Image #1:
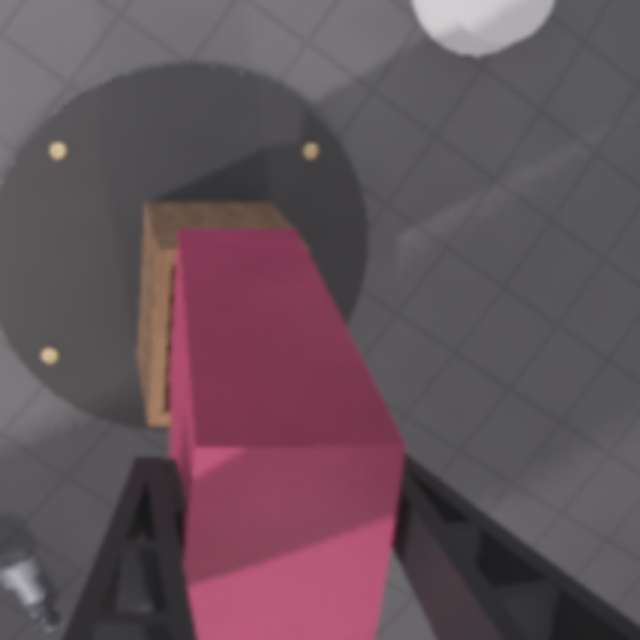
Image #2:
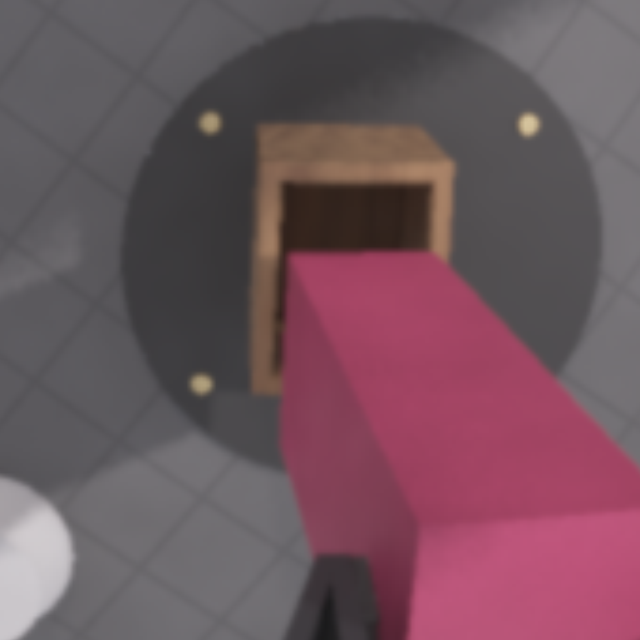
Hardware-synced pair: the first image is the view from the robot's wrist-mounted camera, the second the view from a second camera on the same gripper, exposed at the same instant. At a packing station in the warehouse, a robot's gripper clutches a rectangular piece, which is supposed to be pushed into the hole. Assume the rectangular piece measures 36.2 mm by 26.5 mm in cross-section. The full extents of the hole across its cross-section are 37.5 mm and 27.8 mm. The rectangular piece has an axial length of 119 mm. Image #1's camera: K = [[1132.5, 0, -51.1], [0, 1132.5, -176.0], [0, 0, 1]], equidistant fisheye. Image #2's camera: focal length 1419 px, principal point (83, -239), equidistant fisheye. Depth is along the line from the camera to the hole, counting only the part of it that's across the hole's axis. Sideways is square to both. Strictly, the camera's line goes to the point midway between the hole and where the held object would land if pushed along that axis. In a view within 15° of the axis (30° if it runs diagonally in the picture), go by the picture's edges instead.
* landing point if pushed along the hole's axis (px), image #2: (354, 338)
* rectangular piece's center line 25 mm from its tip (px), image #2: (380, 392)
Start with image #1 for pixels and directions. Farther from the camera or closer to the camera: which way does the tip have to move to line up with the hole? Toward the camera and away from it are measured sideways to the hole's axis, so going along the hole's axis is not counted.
farther
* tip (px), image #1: (231, 304)
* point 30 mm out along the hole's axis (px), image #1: (247, 385)
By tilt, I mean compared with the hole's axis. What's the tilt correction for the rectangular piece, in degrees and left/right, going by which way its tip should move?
4° left
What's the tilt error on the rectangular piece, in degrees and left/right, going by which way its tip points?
4° right
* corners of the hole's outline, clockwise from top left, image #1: (173, 264), (292, 263), (279, 409), (164, 412)
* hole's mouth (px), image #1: (228, 339)
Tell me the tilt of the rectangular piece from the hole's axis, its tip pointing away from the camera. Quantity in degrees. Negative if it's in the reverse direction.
2
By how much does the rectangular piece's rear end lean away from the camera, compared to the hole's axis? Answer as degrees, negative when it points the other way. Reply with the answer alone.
-2
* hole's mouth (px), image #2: (352, 281)
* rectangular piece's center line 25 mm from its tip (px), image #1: (239, 339)
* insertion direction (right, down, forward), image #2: [0.10, 0.11, 0.99]
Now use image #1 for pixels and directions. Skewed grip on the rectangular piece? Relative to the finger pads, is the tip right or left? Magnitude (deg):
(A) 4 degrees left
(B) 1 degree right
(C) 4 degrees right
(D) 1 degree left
C
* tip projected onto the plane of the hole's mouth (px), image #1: (227, 295)
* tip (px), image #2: (357, 349)
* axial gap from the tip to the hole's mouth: 7 mm
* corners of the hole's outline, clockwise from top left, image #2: (281, 182), (433, 182), (421, 377), (272, 376)
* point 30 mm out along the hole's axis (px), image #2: (367, 326)
